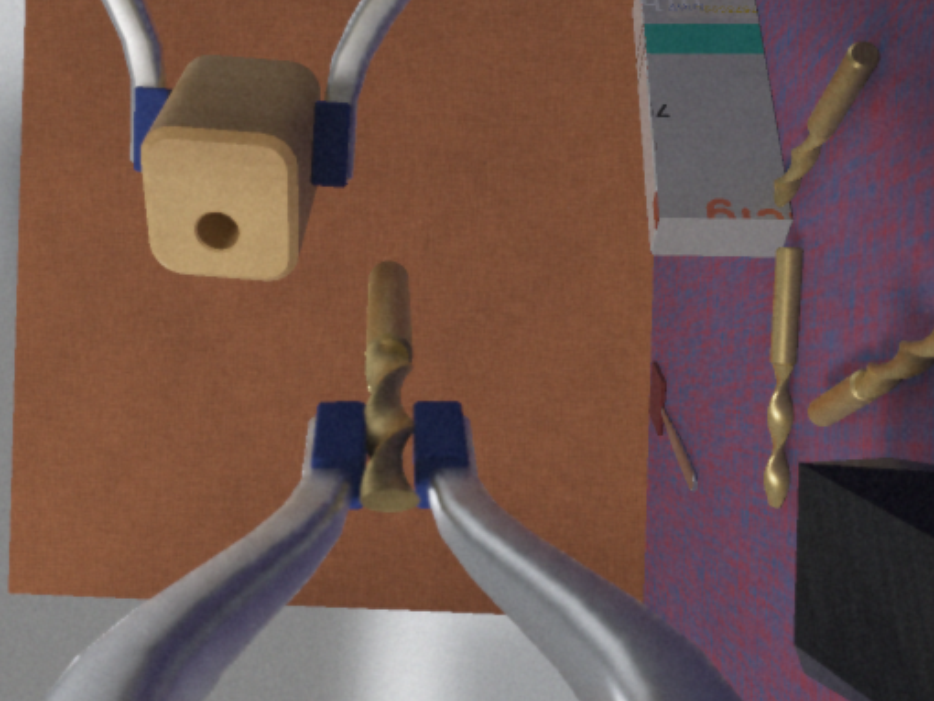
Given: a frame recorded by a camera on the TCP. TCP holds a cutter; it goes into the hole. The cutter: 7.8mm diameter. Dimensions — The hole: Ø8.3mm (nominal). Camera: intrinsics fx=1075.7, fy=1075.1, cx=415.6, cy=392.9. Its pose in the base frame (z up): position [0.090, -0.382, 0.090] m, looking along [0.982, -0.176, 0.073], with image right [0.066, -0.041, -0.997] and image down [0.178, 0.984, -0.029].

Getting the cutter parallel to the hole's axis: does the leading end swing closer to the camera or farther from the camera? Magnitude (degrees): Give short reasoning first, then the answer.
If it were straight, the cutter would be seen about 32° from end-on
It's seen about 21° from end-on
Its tail end leans 32 - 21 = 11° closer to the camera, so its leading end points farther from the camera
Answer: 11 deg closer

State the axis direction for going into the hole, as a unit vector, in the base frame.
[0.67, -0.74, 0.02]

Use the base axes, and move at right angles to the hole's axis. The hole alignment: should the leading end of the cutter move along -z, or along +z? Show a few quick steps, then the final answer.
Move right ≈ -34.1 mm, along [0.24, 0.18, -0.95]
Move farther from the camera ≈ 3.3 mm, along [0.71, 0.64, 0.30]
z: -34.1 × -0.95 + 3.3 × 0.3 = 33.4 mm
Answer: +z

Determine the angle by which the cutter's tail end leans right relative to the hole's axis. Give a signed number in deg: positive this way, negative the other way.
1

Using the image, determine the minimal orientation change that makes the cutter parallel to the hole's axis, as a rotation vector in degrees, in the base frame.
[4, 3, -10]

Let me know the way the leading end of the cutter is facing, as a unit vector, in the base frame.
[0.79, -0.61, 0.10]

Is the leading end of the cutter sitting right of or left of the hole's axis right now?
Right

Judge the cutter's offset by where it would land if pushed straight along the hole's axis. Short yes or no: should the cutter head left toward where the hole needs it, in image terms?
Yes
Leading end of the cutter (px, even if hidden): (388, 278)
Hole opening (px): (217, 232)
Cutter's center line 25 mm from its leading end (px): (389, 331)
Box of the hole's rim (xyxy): [196, 213, 239, 250]
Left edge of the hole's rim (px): (196, 226)
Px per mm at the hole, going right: 5.2
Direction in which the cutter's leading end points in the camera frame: [-0.02, -0.46, 0.89]
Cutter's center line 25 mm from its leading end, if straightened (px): (378, 354)
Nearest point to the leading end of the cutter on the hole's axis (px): (212, 245)
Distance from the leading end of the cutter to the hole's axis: 34.2 mm
